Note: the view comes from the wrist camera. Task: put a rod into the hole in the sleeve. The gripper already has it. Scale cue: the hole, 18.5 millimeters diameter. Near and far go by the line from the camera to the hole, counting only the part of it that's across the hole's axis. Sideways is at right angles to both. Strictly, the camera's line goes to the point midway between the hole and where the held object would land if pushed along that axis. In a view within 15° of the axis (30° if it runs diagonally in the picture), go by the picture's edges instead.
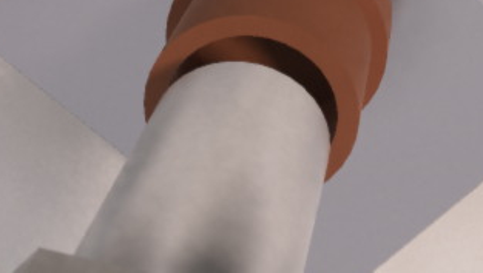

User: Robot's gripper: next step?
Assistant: It's lined up and straight, so guide it straight in.
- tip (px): [240, 141]
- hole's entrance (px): [251, 112]
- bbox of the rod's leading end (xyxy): [151, 62, 329, 215]
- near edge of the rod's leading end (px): [268, 67]
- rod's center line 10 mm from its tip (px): [217, 201]
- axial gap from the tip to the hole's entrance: 5.3 mm
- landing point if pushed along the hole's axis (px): [251, 113]
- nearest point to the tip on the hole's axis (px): [241, 140]
